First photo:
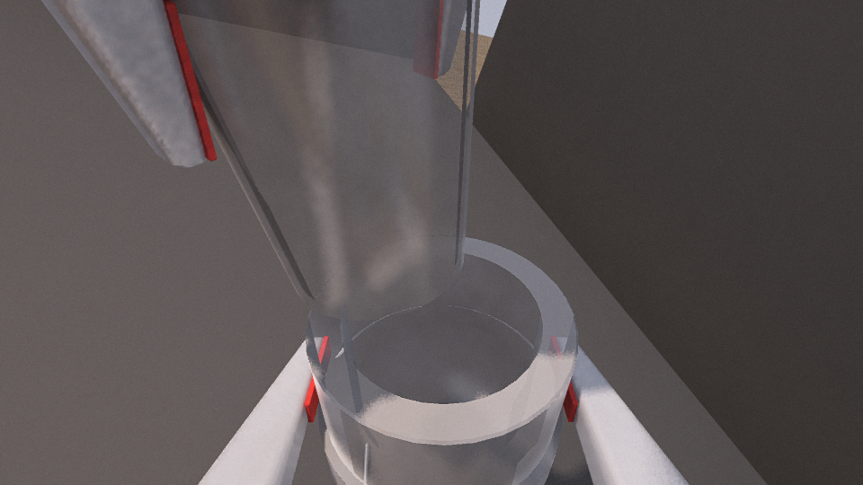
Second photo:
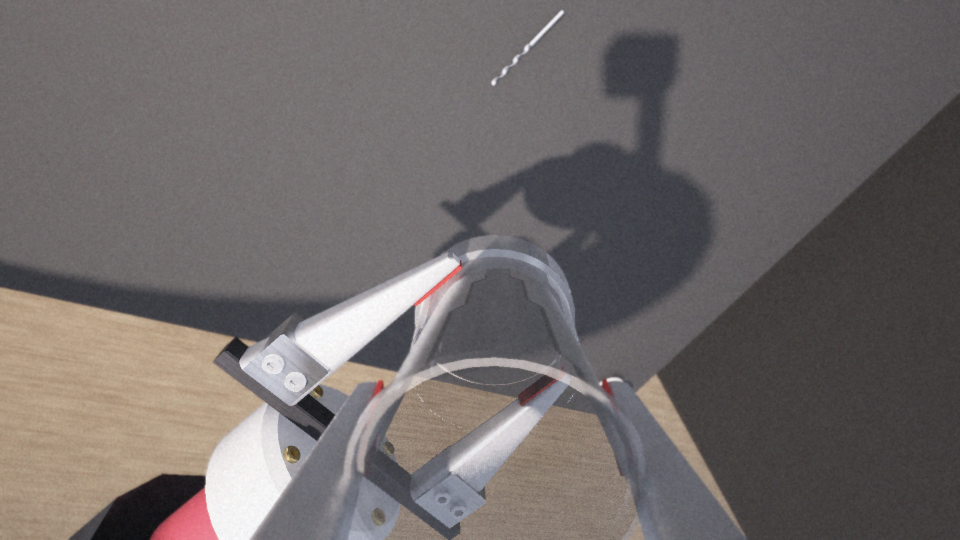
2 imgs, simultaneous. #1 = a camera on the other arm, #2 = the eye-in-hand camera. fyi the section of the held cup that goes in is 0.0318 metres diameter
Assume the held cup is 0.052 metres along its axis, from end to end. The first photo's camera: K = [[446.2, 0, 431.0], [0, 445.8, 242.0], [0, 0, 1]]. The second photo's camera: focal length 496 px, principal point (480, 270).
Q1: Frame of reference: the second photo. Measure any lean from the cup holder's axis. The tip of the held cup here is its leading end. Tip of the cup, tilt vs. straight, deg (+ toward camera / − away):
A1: -6.0°
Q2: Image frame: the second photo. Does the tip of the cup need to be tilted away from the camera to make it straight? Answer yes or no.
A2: no
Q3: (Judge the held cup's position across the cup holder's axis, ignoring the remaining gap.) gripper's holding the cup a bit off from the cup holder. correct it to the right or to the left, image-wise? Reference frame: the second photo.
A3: to the left
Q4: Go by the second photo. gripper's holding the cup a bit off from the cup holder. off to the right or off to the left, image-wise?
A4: to the right
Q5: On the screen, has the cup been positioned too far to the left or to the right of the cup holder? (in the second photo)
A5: It has been positioned too far to the right.
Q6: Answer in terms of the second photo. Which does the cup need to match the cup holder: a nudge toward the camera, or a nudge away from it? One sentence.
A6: It needs a nudge away from the camera.
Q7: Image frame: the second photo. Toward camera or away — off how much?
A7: 15.4 mm toward the camera.
